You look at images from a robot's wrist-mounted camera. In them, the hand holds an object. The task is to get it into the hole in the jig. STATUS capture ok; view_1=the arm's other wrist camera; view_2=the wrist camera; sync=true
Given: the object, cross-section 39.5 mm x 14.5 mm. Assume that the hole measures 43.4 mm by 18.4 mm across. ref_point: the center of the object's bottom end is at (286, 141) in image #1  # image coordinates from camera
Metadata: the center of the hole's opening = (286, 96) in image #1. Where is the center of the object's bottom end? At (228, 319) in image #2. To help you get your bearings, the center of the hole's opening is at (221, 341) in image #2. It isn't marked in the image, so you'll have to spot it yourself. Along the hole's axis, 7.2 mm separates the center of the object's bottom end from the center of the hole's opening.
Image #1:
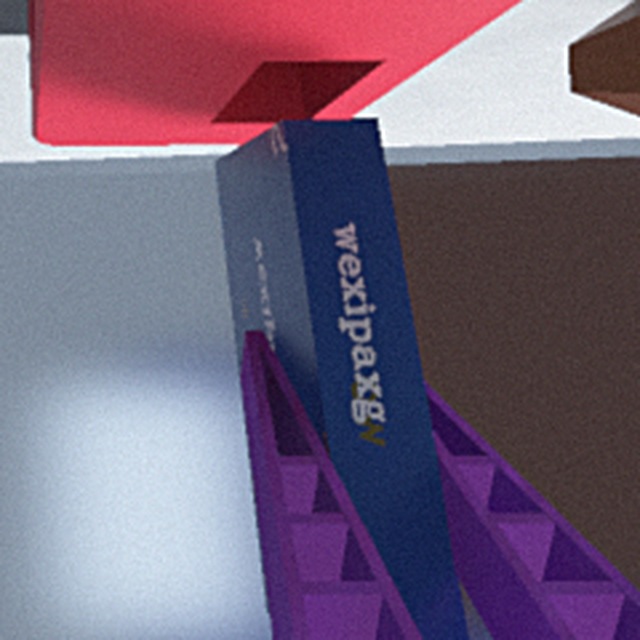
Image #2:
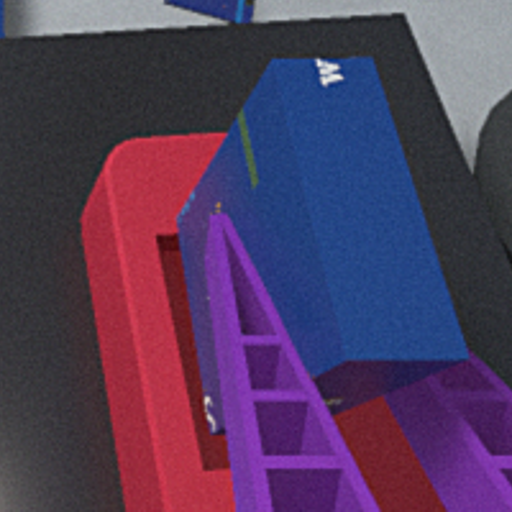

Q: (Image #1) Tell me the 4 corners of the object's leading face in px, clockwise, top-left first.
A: (214, 160), (282, 119), (378, 117), (289, 158)
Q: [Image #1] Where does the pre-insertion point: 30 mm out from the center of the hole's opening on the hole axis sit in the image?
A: (309, 279)
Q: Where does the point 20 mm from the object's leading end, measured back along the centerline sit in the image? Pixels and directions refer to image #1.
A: (303, 262)
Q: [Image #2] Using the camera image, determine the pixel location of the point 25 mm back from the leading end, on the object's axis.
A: (261, 287)
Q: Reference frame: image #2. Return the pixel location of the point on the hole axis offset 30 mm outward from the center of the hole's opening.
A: (266, 311)
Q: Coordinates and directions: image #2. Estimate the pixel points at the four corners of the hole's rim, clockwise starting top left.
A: (154, 234), (238, 229), (298, 463), (203, 471)
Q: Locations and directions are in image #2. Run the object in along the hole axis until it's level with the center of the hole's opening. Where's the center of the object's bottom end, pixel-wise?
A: (219, 326)
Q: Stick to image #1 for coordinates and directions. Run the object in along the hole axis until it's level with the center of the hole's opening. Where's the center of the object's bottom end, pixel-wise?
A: (281, 100)
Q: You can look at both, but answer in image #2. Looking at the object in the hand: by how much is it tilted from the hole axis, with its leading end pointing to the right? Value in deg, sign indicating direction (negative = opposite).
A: 2
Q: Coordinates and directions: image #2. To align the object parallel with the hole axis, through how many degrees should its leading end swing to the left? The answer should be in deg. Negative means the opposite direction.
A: 2
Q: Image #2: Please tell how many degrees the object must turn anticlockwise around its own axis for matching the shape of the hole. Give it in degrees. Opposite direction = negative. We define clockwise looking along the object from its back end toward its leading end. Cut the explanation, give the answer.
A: 4
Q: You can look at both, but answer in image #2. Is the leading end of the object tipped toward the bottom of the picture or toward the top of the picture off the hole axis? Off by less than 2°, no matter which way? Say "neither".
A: neither
